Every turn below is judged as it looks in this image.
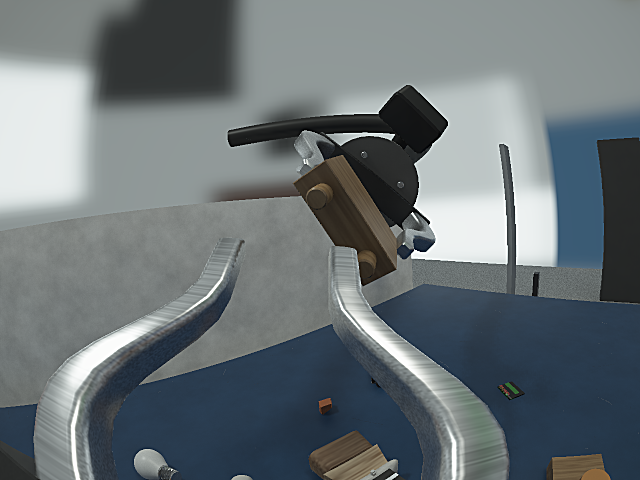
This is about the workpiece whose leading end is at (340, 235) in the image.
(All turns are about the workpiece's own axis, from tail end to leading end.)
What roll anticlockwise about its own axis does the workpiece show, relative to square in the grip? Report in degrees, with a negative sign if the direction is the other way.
-18
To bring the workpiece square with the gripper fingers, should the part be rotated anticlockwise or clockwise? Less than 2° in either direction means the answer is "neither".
Anticlockwise
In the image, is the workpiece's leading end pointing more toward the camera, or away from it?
Toward
